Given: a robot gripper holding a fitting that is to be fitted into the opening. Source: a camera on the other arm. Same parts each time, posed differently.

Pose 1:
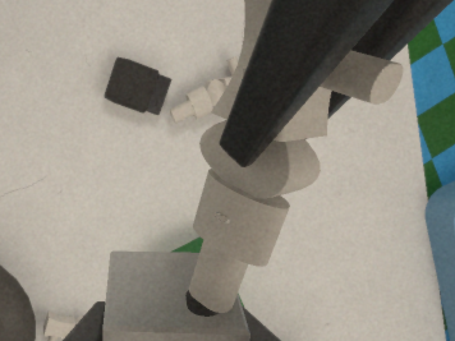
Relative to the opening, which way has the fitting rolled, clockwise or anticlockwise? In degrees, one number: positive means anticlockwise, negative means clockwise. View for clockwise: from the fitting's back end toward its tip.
41.4
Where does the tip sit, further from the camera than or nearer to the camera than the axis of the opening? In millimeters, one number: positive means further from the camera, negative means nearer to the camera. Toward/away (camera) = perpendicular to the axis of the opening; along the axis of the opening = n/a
-0.7
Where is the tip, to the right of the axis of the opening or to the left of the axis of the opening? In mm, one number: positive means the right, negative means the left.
1.2
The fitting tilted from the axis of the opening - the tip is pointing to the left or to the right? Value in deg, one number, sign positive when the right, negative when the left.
-9.9
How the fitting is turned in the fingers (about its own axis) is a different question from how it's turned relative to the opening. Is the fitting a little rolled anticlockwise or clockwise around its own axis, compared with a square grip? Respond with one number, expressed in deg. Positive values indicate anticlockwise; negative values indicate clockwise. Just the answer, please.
-5.6

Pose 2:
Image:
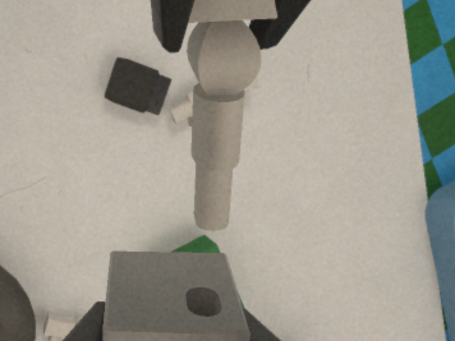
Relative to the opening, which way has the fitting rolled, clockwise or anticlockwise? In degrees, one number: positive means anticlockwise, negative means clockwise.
0.3
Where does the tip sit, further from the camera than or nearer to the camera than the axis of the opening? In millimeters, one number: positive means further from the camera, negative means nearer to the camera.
3.9
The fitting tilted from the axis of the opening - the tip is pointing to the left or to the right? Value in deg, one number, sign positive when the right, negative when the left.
2.3

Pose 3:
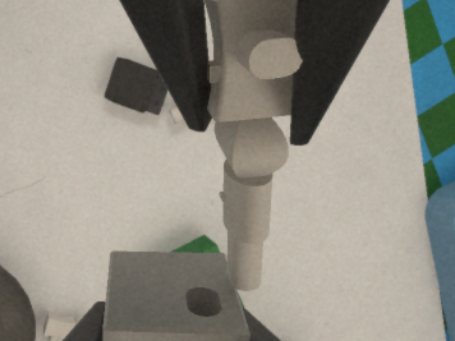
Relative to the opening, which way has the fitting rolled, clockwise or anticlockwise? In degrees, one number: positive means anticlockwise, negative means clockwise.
1.8
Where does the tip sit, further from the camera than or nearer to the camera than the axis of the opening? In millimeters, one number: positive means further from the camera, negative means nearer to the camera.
7.9
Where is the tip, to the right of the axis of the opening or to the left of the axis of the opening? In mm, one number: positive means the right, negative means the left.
7.2
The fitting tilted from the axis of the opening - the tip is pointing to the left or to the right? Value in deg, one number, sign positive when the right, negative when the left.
5.3
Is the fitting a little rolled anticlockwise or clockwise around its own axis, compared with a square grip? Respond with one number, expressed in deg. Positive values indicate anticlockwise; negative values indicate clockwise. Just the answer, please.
28.5

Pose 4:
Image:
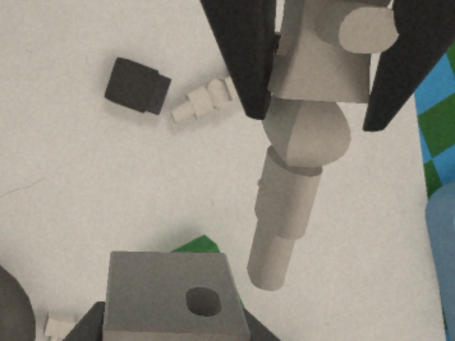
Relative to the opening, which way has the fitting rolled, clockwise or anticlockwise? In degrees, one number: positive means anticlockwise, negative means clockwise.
0.7
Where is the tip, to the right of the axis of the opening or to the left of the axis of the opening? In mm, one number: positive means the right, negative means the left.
10.6
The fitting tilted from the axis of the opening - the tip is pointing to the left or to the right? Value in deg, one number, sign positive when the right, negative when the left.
-3.5
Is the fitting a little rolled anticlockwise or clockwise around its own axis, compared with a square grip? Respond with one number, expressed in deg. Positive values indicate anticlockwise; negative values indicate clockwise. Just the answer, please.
23.9

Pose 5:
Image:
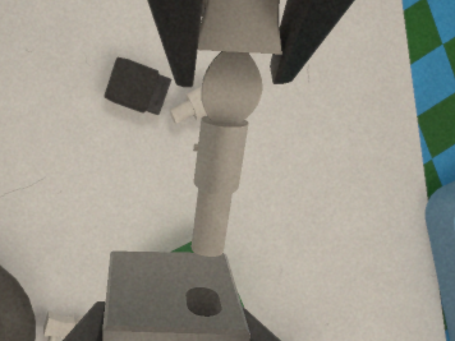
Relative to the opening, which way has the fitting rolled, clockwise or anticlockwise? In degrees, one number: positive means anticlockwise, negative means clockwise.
-7.4
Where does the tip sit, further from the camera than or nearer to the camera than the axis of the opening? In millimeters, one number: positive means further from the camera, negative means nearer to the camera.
2.7
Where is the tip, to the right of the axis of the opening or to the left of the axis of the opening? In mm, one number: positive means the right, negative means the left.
-0.3
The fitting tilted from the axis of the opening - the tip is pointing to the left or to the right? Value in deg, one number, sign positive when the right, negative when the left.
-1.8
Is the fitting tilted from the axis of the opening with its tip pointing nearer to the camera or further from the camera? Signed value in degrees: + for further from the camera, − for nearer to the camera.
-8.2
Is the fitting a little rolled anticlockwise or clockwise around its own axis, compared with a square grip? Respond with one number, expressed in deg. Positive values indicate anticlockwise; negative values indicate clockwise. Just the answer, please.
-6.9

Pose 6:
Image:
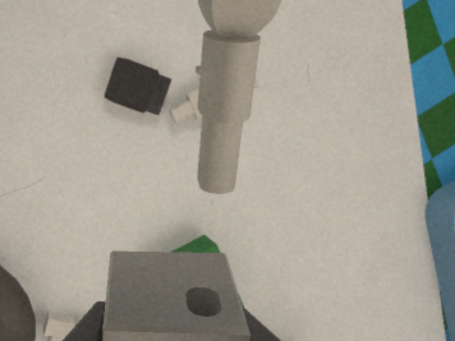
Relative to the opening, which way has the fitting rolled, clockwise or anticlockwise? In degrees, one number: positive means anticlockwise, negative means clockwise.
0.0
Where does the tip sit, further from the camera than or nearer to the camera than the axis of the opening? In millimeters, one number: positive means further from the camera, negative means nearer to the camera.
0.0
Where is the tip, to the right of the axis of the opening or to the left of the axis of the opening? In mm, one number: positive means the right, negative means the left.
0.0
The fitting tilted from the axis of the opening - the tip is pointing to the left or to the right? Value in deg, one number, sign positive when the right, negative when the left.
0.0
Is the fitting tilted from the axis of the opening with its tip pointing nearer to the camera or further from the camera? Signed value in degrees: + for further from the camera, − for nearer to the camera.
0.0

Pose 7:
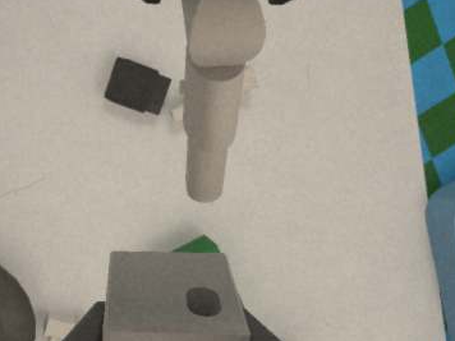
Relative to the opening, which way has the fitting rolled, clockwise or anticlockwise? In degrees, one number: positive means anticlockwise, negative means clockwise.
-0.3
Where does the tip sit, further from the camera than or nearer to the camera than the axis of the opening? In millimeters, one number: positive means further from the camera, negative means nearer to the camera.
-0.5
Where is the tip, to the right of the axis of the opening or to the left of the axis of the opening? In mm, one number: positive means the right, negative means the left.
-2.0
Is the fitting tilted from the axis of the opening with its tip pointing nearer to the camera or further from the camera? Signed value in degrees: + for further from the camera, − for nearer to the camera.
17.0

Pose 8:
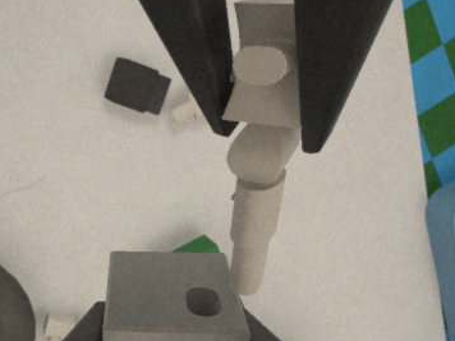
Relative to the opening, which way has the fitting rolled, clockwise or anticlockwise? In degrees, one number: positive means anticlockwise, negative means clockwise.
-24.7
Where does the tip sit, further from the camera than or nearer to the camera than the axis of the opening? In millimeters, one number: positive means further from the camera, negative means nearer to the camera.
8.2
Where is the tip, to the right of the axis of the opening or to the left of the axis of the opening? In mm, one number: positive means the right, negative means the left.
7.7
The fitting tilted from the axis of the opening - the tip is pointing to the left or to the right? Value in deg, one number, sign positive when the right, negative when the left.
0.0
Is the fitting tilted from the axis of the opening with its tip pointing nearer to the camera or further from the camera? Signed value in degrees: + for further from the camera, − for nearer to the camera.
0.0
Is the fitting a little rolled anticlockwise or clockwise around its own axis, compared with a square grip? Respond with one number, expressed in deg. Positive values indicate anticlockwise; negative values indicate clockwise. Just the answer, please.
12.1
